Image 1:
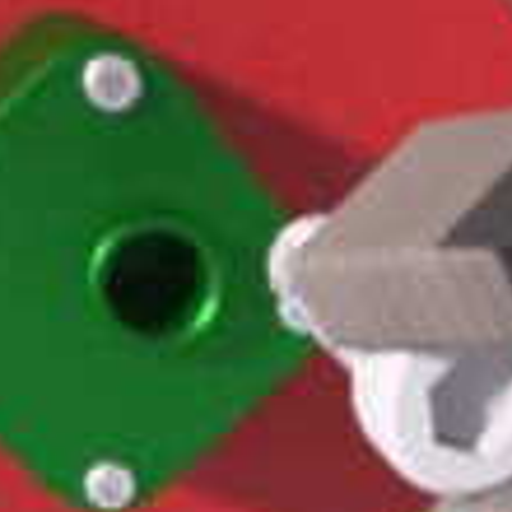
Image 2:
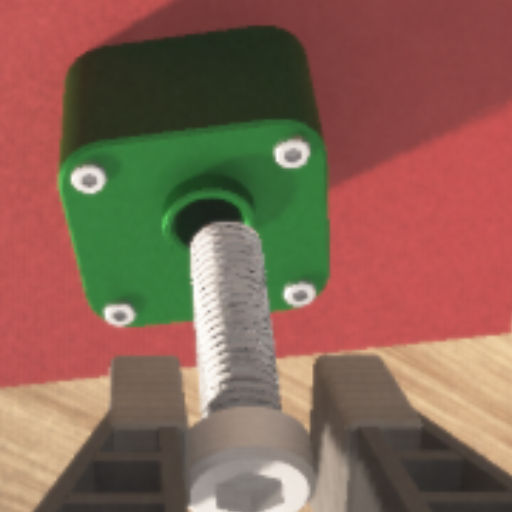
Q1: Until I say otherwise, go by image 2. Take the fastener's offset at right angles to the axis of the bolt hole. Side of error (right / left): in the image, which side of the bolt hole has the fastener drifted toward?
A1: Right
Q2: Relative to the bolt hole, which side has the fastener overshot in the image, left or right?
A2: Right
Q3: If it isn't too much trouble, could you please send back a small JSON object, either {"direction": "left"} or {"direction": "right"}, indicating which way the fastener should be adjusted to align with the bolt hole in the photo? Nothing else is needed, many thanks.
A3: {"direction": "left"}
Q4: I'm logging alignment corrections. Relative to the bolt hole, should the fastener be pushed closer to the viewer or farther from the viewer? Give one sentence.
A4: It should be pushed farther from the viewer.
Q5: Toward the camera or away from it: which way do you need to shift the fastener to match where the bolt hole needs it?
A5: Away
